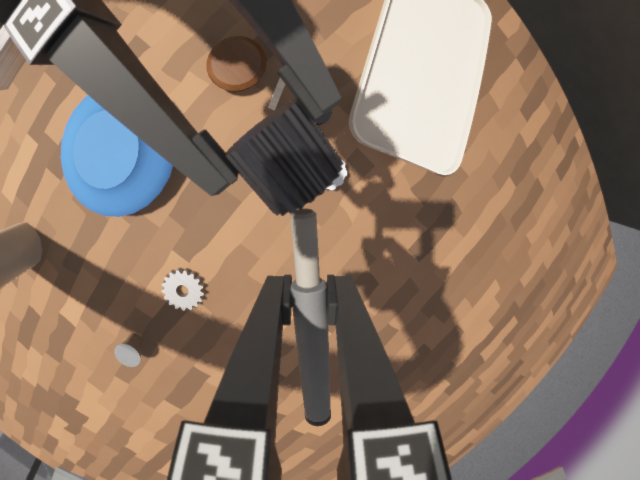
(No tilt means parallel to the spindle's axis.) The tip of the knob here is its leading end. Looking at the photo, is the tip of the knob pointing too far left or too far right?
It's pointing too far right.
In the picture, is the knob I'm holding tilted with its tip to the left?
No
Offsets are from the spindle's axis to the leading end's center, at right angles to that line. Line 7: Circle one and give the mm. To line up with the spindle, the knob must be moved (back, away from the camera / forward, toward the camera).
Back, away from the camera, 2.2 mm
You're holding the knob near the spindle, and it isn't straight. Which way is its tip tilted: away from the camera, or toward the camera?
away
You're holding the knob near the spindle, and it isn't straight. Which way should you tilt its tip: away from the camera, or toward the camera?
toward
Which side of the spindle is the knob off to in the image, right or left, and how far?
Right, 1.4 mm
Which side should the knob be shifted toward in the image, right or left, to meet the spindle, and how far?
Left, 1.4 mm
